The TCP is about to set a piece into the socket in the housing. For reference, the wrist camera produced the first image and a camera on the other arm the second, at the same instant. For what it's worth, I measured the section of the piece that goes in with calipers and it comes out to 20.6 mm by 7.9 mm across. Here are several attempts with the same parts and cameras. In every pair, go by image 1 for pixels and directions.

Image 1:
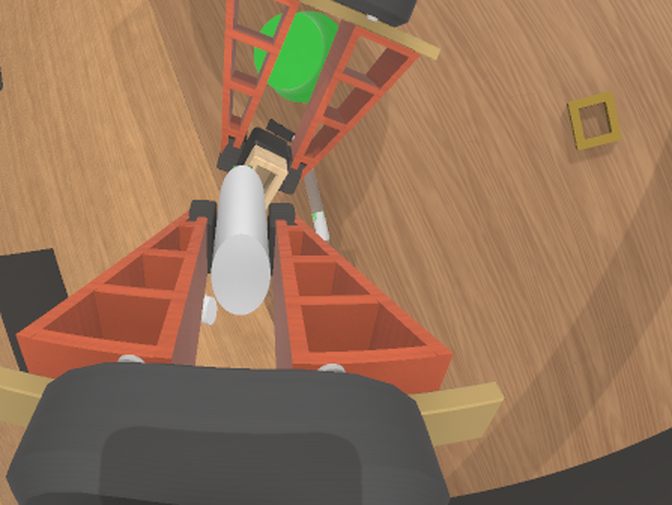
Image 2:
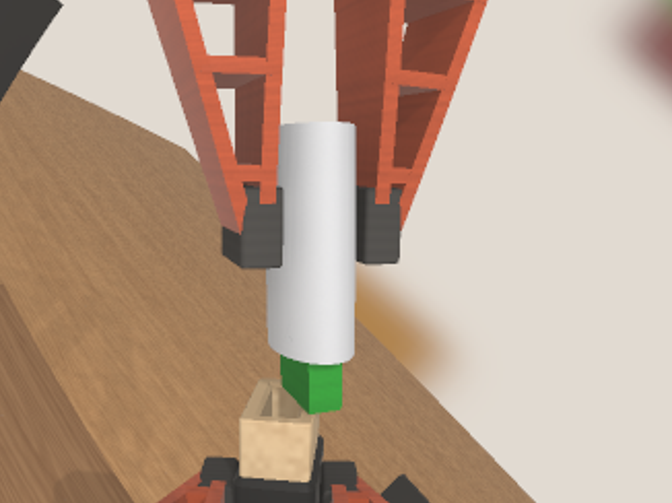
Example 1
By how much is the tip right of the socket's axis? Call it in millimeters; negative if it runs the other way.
-6.0

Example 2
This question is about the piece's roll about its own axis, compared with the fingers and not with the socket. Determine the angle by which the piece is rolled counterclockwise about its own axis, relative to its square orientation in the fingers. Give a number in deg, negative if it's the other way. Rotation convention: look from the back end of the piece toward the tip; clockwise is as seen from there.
0

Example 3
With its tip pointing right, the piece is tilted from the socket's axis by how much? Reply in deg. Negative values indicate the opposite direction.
-2
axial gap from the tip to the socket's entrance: 0.5 mm

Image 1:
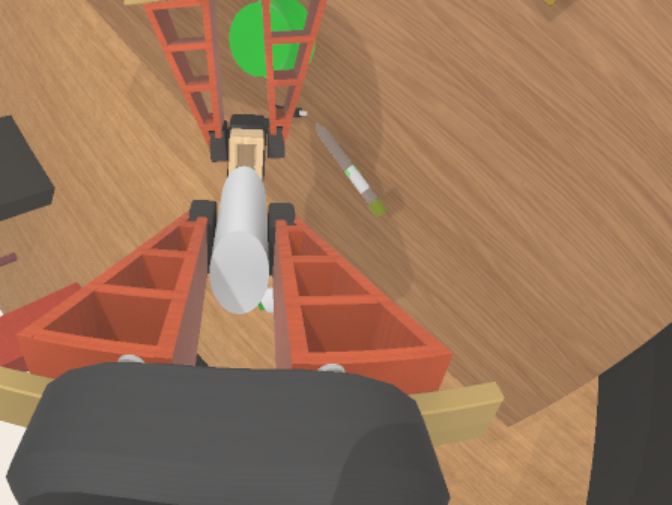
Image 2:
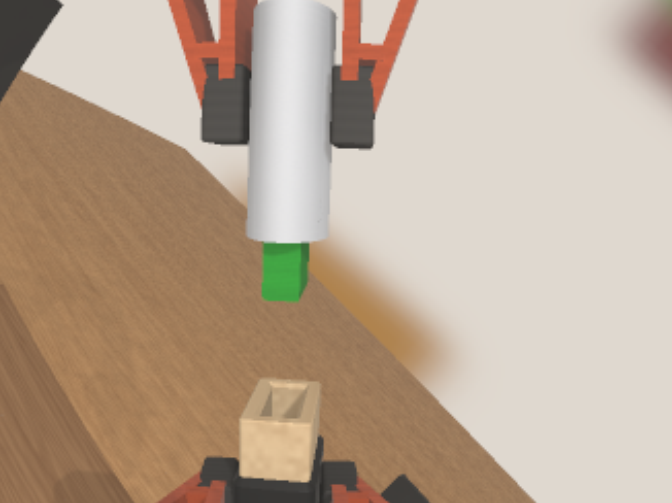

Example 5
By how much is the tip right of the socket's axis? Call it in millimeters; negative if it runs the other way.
0.0

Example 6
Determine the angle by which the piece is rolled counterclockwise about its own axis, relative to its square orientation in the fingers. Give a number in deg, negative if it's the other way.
0

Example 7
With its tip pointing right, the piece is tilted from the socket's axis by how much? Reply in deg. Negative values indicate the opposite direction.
0
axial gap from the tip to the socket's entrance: 25.9 mm

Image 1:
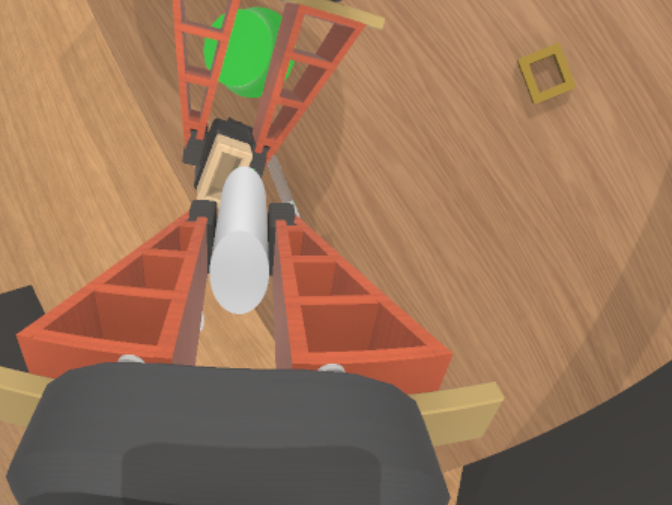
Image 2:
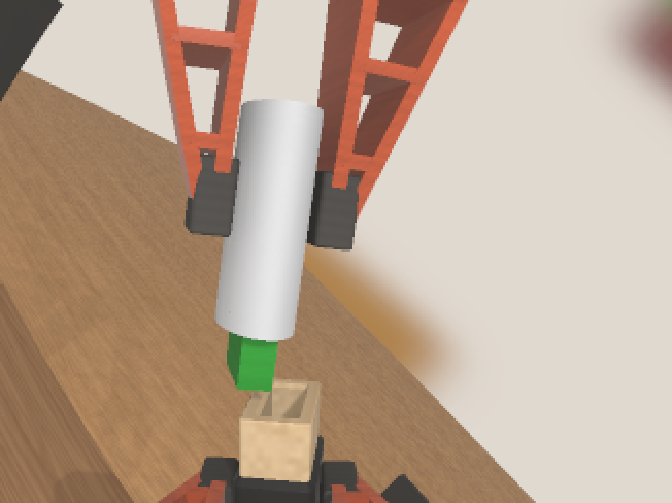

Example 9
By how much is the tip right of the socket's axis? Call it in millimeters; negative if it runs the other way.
7.8

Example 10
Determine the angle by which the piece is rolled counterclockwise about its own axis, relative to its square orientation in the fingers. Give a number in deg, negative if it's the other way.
0

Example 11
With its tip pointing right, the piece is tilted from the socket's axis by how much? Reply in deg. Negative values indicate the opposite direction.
6
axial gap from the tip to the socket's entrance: 4.9 mm

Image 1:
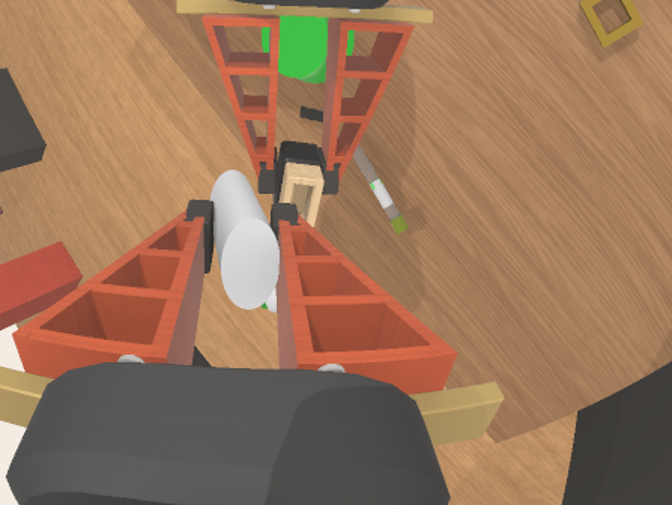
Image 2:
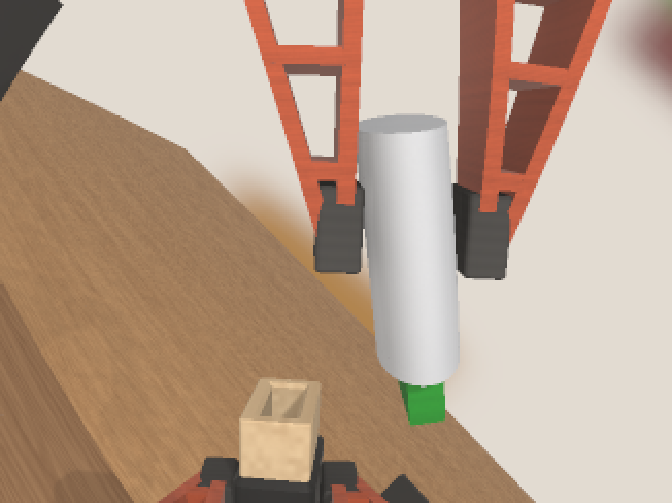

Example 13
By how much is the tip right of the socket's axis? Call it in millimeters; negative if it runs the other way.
-31.3

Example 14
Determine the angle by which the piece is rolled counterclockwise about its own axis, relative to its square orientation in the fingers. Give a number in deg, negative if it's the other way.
1

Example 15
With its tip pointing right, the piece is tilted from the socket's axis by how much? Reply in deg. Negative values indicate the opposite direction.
-10
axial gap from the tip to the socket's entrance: 3.0 mm
